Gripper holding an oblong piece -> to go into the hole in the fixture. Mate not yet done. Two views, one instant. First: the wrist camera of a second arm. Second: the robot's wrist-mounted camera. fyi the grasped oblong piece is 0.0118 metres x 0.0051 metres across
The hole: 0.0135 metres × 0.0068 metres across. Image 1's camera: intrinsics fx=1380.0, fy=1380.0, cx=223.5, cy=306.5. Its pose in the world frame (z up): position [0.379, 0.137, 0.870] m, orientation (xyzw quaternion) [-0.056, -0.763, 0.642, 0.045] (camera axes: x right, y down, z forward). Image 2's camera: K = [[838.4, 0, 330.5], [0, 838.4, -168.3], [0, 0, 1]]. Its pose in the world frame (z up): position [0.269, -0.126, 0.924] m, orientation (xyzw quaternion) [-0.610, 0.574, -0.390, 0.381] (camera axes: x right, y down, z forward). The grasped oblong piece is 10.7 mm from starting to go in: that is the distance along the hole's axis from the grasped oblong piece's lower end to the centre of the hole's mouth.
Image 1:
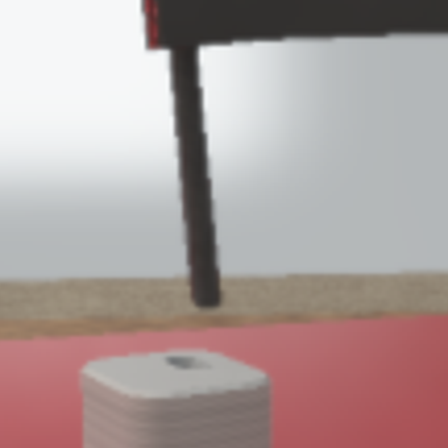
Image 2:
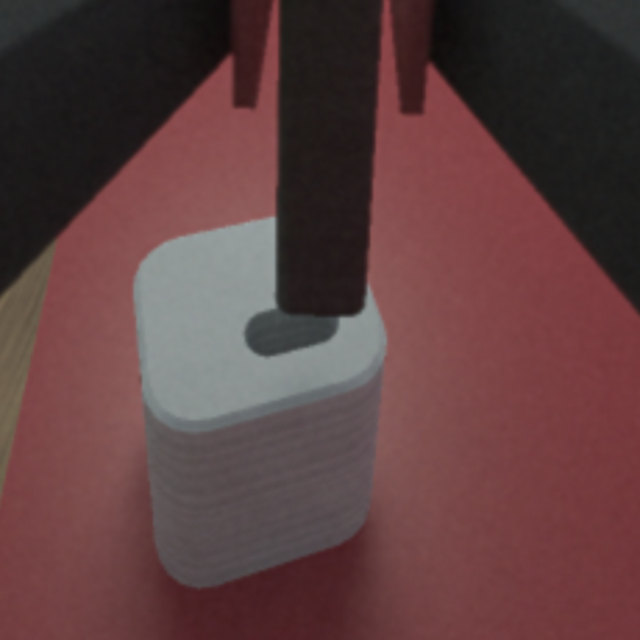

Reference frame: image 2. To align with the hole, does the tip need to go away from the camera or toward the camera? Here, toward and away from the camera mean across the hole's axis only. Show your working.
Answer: Image 2: tip at (320, 303), hole at (292, 327)
Image 1: tip at (206, 304), hole at (188, 363)
Let g be the gap along the axis, d the offset away from image 2's camera, and s the offset to the right in image 2
s ≈ 3.7 mm
In image 2 it looks 2.7 mm out along the axis: 0.58 g + 0.81 d - 0.02 s = 2.7
In image 1 it looks 11.4 mm out along the axis: 0.98 g - 0.03 d + 0.21 s = 11.4
Solving: g = 10.7 mm, d = -4.2 mm
Answer: Away
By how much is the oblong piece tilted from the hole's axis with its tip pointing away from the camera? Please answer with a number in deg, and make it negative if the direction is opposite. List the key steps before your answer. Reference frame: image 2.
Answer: Tip at (320, 303)
30 mm back along its center line: (327, 108)
If it were straight, that would be at (328, 124)
The difference has a component of 16.2 px away from the camera
At about 6.14 px/mm, that's 16.2 / 6.14 = 2.6 mm
Its upper end leans asin(2.6 / 30) = 5° that way, so its tip points toward the camera
Answer: -5
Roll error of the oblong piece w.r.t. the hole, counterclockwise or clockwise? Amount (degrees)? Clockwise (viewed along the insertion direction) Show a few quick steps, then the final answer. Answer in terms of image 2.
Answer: Across its tip, its midline runs from (280, 301) to (360, 304)
Matched to the hole, that would run from (281, 312) to (358, 294)
So it's rolled about 18° clockwise
Answer: Clockwise, 18°
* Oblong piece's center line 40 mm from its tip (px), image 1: (187, 98)
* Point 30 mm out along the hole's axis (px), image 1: (186, 208)
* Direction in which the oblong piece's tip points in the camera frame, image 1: [0.09, 0.98, 0.19]
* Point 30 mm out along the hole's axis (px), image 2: (296, 165)
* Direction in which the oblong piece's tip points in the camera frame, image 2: [-0.03, 0.95, 0.32]
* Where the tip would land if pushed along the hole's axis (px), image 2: (317, 357)
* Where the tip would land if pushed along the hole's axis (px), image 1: (207, 358)
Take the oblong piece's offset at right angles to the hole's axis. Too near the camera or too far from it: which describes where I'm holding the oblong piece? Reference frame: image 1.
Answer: Too far from it.
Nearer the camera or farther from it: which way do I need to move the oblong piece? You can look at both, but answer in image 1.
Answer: Nearer the camera.
